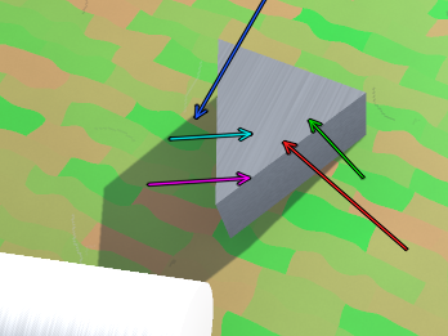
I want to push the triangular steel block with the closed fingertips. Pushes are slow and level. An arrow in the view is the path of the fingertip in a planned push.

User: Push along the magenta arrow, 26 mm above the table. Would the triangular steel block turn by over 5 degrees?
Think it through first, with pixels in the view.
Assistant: The push goes from (148, 184) to (248, 178).
In the view, it goes mostly right.
The center of mass is at (272, 130). Projected to the push's height, it's at (269, 117).
The push's line passes below the center of mass.
Pushing right, below the center of mass, turns it counterclockwise.
Answer: Yes
